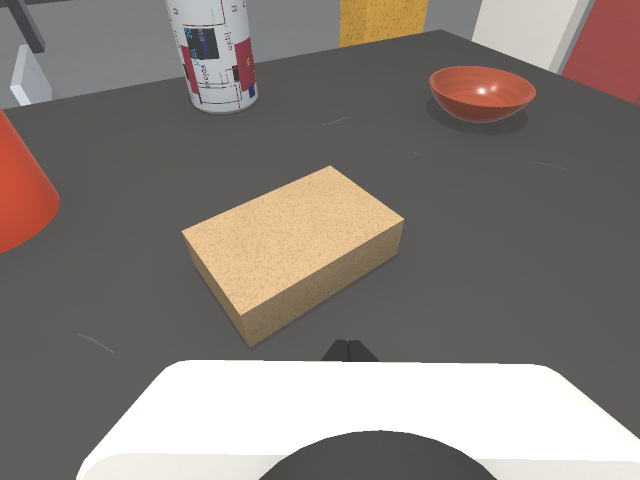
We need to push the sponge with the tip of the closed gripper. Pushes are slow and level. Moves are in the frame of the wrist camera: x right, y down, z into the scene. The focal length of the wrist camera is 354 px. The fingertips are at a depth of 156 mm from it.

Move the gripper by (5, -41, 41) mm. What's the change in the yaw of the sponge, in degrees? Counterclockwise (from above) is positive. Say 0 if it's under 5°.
14
